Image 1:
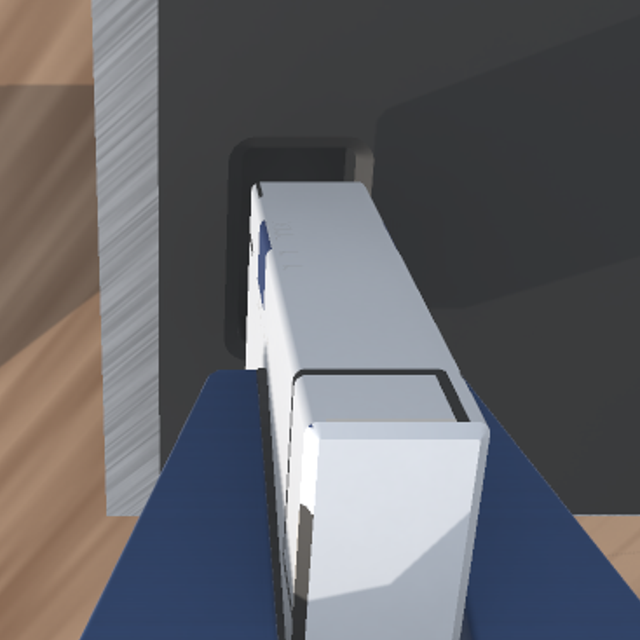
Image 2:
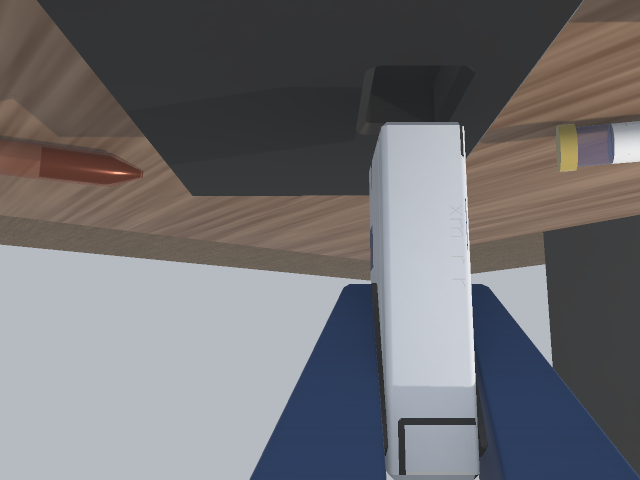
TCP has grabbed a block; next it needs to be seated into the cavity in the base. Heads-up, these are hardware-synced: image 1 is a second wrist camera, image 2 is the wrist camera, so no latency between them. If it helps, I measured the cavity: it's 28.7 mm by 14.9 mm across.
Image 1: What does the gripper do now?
It's lined up and straight, so push it straight in.
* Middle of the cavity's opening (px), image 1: (296, 254)
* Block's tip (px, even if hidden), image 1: (302, 282)
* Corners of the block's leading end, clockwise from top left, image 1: (258, 186), (356, 186), (342, 371), (251, 371)
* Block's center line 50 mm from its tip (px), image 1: (369, 522)
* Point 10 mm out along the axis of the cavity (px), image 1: (304, 284)
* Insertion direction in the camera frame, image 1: [0.00, -0.42, 0.91]
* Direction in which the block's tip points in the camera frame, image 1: [0.00, -0.42, 0.91]
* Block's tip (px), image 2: (411, 147)
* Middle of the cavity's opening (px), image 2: (408, 104)
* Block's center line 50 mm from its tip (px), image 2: (419, 421)
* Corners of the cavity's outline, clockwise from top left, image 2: (377, 70), (465, 70), (434, 131), (364, 131)
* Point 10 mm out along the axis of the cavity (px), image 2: (410, 154)
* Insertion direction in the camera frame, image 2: [0.00, -0.98, 0.19]
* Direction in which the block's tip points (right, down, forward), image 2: [0.00, -0.98, 0.18]
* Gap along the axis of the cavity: 9 mm
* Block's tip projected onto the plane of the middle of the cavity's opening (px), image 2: (409, 104)
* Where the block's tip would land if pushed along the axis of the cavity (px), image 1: (295, 256)
